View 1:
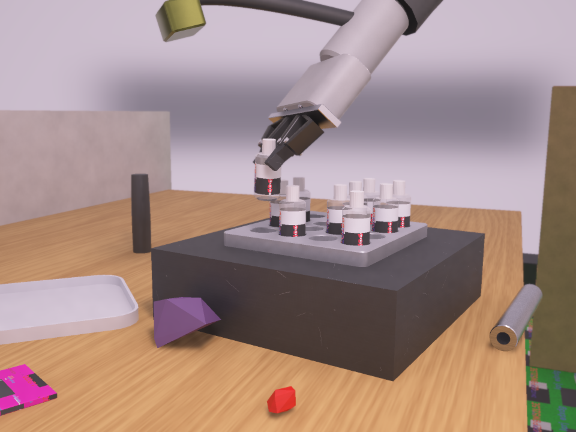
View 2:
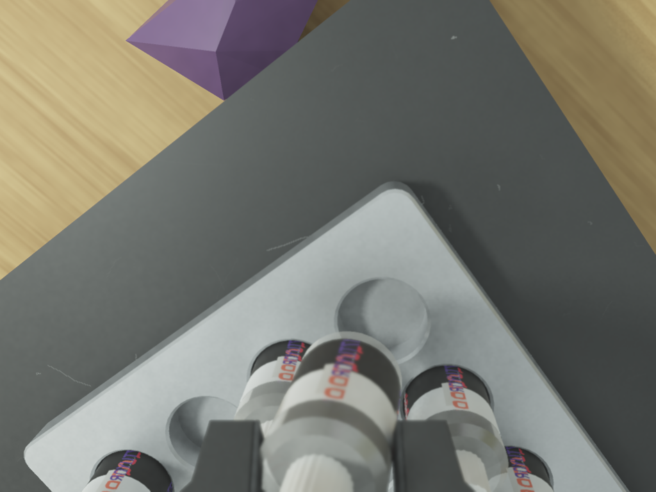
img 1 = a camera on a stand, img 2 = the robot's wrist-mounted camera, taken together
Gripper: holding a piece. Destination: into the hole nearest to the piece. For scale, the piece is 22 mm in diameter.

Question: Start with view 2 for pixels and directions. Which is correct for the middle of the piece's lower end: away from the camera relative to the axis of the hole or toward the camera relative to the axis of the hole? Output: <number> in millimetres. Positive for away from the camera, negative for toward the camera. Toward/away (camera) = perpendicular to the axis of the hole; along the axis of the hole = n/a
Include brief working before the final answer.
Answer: View 2: leading end at [351, 374], hole at [382, 322]
View 1: leading end at [266, 198], hole at [263, 230]
Let g be the gap along the axis, d the offset away from view 2's camera, and s the offset to the right in view 2
s ≈ -6.9 mm
In view 2 it looks 11.1 mm out along the axis: 0.38 g + 0.92 d + 0.05 s = 11.1
In view 1 it looks 26.6 mm out along the axis: 0.98 g + 0.06 d + 0.18 s = 26.6
Solving: g = 28.4 mm, d = 0.7 mm
Final answer: 0.7
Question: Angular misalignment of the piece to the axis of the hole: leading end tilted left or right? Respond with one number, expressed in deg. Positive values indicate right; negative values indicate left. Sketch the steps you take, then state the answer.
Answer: Leading end at [351, 374]
30 mm back along its center line: [328, 454]
If it were straight, that would be at [345, 455]
The difference has a component of 17.3 px left
At about 5.79 px/mm, that's 17.3 / 5.79 = 3.0 mm
Its tail end leans asin(3.0 / 30) = 6° that way, so its leading end points right
Final answer: 6
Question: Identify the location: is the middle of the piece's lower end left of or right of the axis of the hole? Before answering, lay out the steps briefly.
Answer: Leading end at [351, 374], hole at [382, 322]
Gap along the axis ≈ 28.4 mm
Pushed straight in, it lands at [355, 323]
Its miss has a component of 27.0 px left
Scale that way ≈ 3.89 px/mm
Offset = 27.0 / 3.89 = 6.9 mm
Final answer: left
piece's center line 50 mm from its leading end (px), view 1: [269, 139]
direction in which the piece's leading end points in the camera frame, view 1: [-0.05, 0.96, 0.26]
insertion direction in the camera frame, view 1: [-0.01, 0.99, 0.17]
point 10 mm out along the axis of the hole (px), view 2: [382, 338]
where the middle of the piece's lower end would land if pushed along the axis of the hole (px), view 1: [266, 231]
